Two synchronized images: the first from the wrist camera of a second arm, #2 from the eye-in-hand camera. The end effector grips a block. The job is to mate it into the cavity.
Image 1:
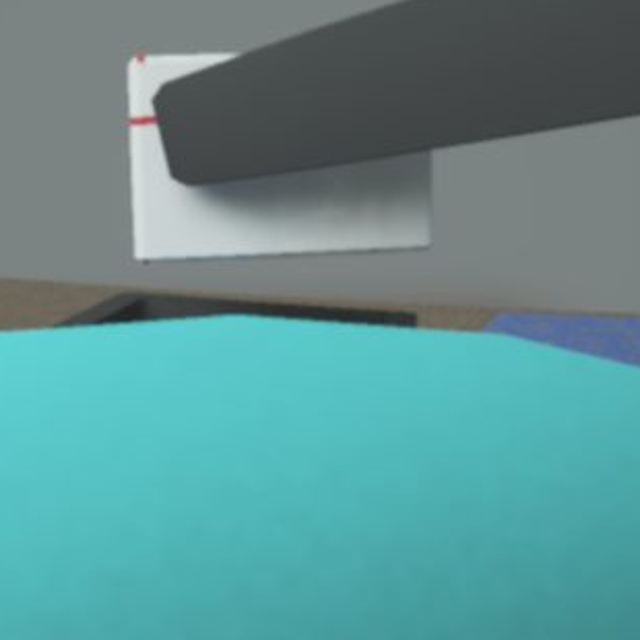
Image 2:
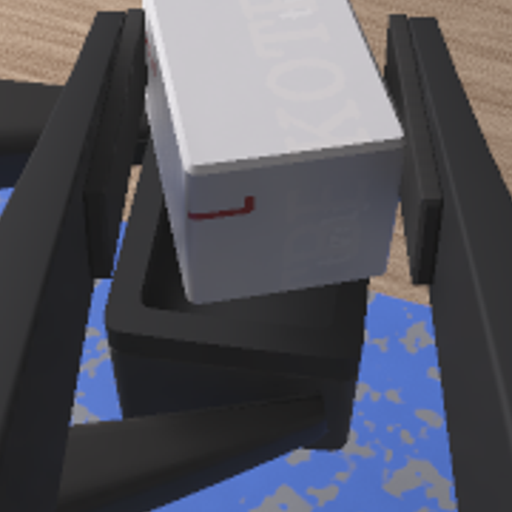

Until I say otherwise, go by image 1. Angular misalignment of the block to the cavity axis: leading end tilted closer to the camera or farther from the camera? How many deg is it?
closer, 2 degrees

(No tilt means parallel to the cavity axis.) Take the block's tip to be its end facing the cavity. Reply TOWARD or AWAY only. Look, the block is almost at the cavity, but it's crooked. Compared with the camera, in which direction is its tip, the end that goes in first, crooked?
TOWARD

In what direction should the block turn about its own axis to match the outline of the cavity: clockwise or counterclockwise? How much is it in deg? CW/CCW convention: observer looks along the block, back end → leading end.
clockwise, 20 degrees

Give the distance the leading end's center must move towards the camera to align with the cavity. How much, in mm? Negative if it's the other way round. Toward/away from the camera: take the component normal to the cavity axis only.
0

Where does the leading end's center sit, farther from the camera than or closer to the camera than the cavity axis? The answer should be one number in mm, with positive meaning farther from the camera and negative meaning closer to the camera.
0

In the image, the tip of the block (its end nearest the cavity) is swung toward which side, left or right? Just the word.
right

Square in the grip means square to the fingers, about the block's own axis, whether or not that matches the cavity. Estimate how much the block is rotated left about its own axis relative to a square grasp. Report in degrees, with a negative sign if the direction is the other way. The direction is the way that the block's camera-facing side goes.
-13
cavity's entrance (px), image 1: (239, 325)
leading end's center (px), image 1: (275, 247)
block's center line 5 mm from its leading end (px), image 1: (273, 206)
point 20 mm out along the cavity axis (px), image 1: (244, 162)
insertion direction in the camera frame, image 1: [-0.03, 1.00, 0.09]
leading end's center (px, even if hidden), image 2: (258, 186)
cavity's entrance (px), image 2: (253, 209)
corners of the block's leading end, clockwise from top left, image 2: (151, 107), (313, 87), (381, 274), (193, 303)
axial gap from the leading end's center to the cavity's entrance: 10 mm
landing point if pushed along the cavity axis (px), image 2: (258, 233)
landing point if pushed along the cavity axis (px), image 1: (272, 326)
